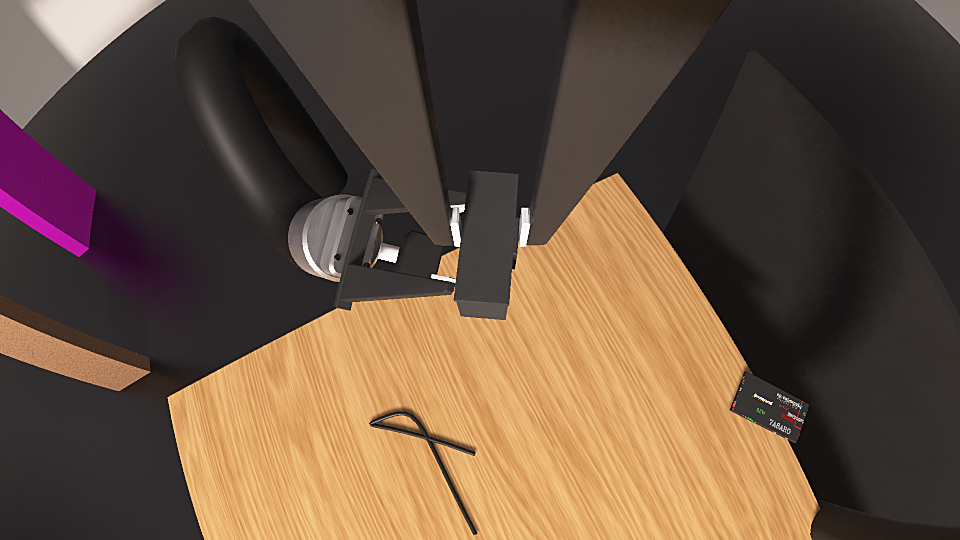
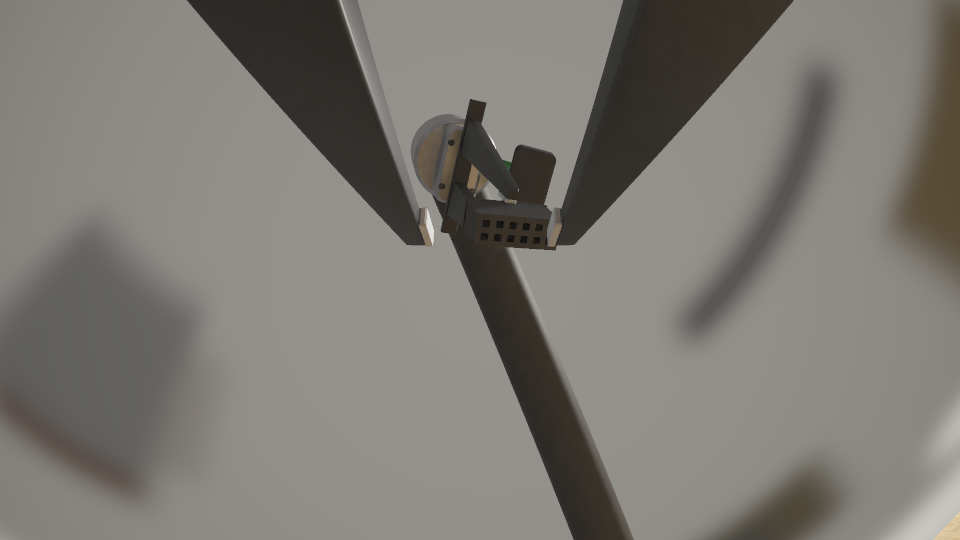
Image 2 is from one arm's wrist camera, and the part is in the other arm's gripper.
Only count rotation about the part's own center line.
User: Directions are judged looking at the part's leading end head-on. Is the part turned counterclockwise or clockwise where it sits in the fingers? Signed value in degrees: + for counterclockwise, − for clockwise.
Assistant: 5
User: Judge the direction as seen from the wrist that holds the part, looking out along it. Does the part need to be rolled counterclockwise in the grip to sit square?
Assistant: yes
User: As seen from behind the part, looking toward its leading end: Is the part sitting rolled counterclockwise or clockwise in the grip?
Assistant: clockwise
